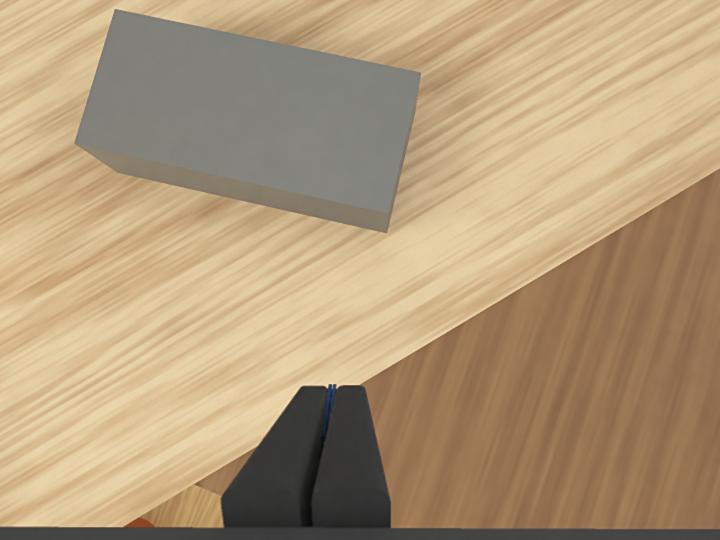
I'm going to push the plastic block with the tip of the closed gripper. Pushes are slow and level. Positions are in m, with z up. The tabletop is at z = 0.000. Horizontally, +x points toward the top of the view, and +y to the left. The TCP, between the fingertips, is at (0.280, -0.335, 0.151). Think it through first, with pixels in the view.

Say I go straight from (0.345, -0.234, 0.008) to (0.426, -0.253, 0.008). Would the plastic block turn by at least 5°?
Center of mass: (257, 126)
Path: (137, 232) to (184, 64)
Looking along the push, its line passes 0.045 m left of the center of mass.
Pushing on the left turns it clockwise.
Answer: Yes.
